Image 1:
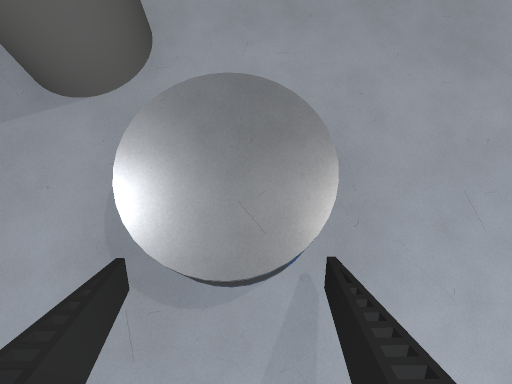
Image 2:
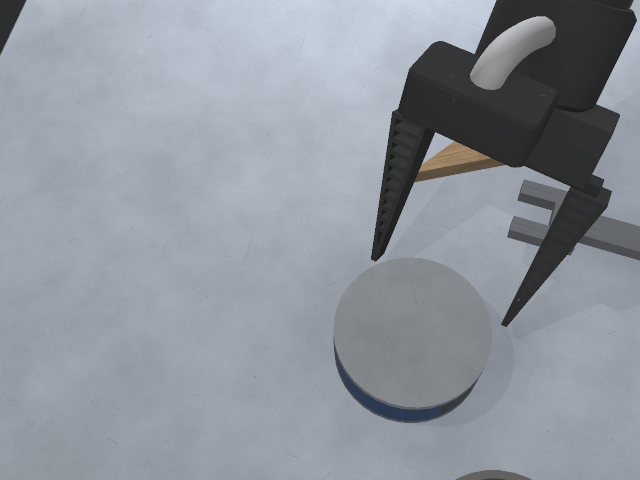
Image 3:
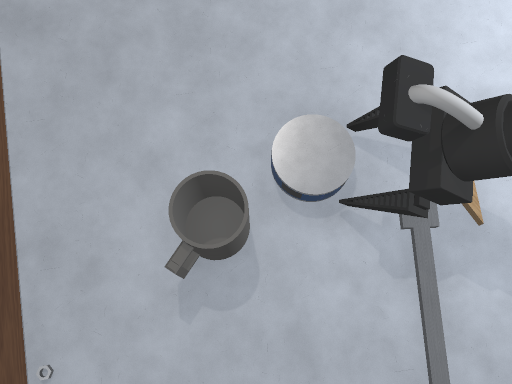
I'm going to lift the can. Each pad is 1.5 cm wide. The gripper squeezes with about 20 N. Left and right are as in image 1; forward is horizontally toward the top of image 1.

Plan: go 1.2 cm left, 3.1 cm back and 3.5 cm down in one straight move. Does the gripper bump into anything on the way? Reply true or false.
true
